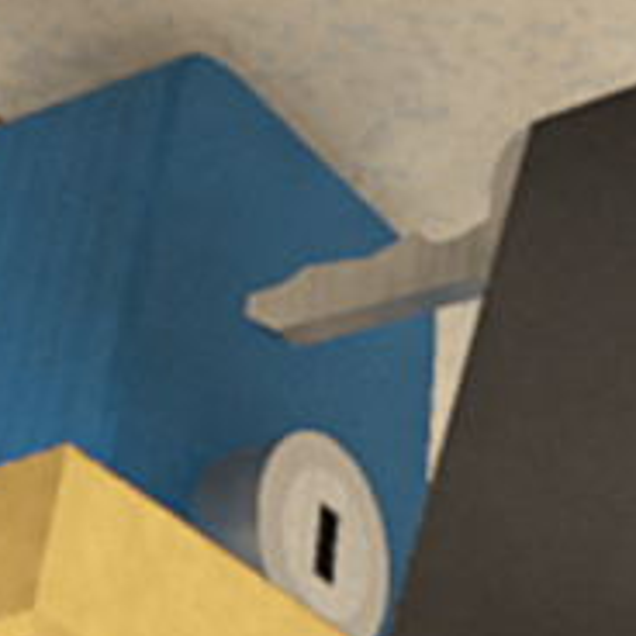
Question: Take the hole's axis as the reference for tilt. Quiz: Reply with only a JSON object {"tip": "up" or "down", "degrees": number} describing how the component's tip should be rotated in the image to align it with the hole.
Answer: {"tip": "down", "degrees": 3}
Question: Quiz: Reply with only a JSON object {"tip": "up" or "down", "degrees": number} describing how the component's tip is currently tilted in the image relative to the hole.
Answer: {"tip": "up", "degrees": 3}
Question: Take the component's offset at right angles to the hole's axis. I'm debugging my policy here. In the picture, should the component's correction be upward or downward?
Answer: Downward
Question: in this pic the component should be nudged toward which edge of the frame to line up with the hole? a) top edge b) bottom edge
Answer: b
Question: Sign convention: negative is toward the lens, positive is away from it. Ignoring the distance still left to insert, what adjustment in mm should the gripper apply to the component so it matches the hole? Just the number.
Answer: 3.7
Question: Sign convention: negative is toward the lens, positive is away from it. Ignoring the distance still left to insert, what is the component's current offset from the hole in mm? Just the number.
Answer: -3.7
